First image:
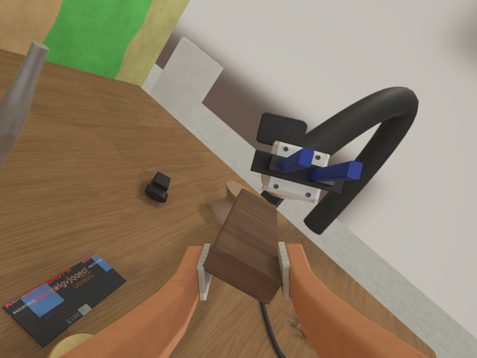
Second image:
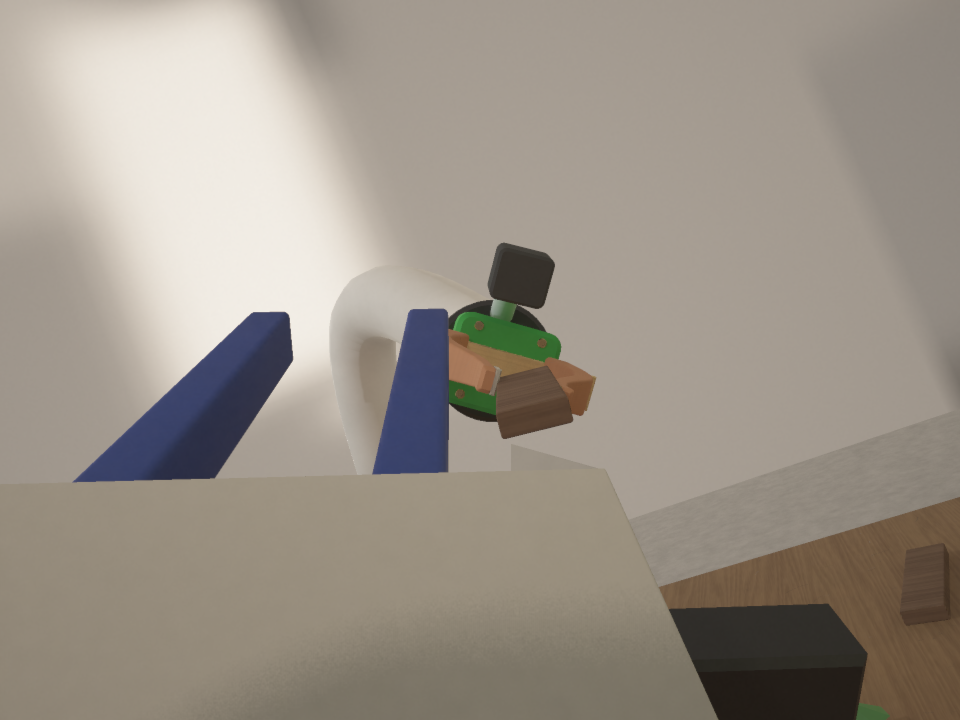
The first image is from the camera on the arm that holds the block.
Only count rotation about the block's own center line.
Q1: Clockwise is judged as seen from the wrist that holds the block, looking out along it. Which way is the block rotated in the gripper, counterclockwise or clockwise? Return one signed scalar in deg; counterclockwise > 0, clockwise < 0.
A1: -30.2

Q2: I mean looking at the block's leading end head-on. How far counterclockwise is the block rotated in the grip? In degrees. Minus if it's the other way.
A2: 30.2

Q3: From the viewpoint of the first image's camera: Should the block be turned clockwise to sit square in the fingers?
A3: no

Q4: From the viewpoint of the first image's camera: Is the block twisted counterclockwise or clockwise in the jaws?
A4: clockwise

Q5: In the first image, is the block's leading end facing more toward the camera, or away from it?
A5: away
